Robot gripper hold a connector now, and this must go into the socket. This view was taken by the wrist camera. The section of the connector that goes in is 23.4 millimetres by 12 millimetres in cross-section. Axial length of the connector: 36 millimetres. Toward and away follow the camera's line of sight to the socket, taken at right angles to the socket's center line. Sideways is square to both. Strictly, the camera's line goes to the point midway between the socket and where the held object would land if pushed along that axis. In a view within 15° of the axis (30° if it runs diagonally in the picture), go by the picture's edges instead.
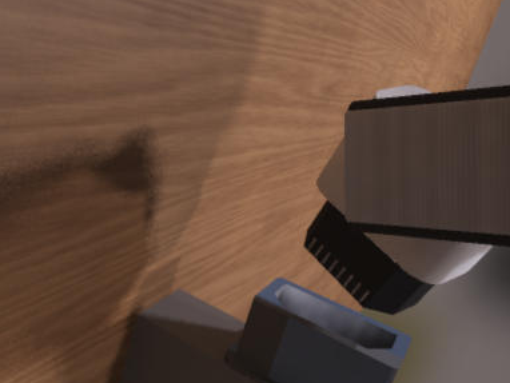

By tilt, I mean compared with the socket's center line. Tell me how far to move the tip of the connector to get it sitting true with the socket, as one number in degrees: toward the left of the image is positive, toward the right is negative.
-12.3°
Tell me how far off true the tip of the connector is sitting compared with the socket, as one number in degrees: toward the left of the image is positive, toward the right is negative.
12.3°
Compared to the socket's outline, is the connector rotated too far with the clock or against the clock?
with
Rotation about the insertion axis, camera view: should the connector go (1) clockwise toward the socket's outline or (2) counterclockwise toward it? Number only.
2
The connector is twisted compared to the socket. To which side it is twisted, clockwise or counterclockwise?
Clockwise
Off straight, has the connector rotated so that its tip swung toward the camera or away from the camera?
Away from the camera
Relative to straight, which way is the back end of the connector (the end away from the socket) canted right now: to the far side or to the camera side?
Camera side
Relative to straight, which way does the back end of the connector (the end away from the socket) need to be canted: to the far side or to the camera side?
Far side
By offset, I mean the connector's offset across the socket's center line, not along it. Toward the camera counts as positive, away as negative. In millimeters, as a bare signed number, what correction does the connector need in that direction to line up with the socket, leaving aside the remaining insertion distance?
3
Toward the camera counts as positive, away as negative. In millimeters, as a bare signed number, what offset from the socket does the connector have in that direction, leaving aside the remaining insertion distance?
-3
